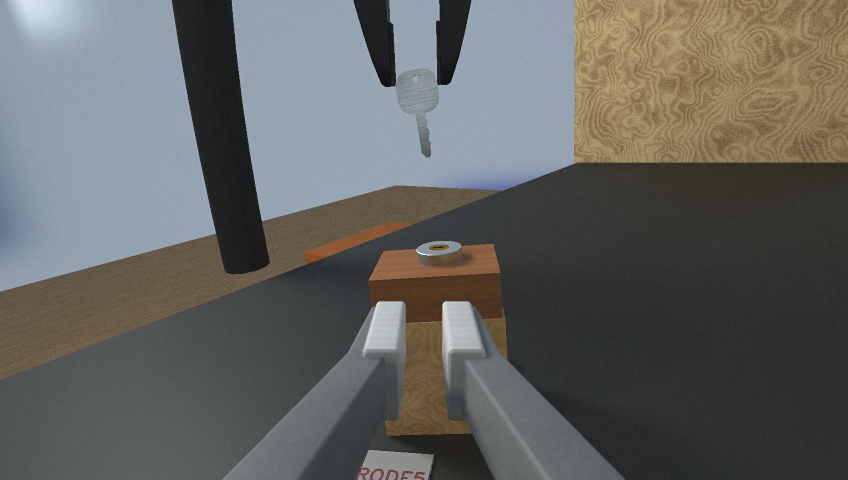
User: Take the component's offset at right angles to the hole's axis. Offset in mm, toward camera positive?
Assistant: -4.5 mm
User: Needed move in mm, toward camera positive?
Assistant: 4.5 mm
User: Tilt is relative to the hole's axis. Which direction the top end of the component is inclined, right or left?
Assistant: It is inclined to the left.
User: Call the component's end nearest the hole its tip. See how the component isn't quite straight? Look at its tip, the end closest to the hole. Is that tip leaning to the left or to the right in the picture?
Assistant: Right
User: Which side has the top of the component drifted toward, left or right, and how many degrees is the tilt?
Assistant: Left, 4.5°
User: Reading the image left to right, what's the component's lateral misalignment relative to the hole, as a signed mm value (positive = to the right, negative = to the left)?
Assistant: -1.4 mm
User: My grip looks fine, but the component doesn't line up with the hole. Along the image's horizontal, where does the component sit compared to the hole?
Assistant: To the left of it.
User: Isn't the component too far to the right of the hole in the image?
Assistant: No
